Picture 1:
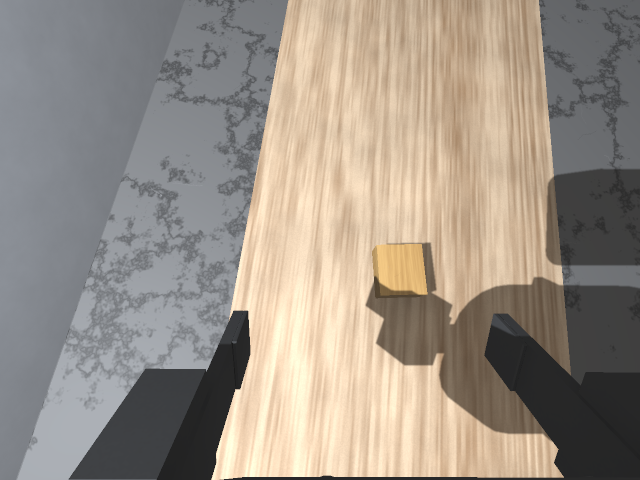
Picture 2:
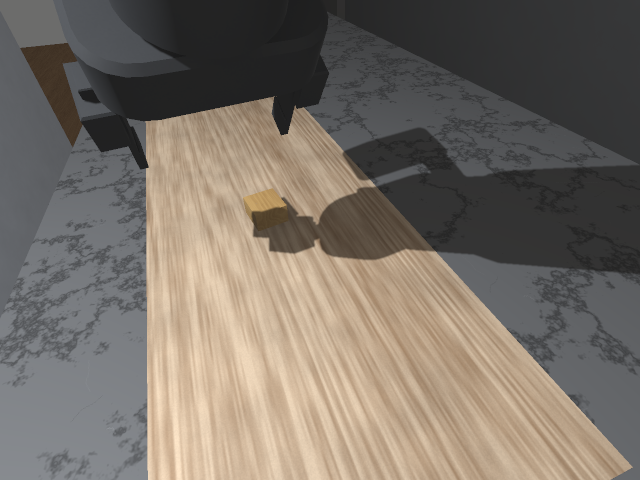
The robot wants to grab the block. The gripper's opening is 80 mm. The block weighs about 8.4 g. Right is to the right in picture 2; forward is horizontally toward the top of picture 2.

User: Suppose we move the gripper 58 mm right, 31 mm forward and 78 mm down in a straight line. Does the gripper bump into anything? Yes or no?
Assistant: No
